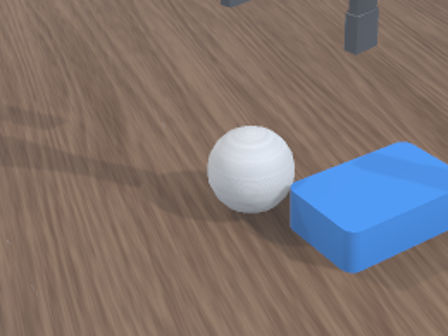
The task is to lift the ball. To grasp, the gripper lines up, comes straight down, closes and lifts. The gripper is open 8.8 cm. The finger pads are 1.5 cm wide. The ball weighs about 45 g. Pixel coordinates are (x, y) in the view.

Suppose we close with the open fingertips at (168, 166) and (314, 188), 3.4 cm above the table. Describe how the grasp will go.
It slips out of the fingers as they lift.
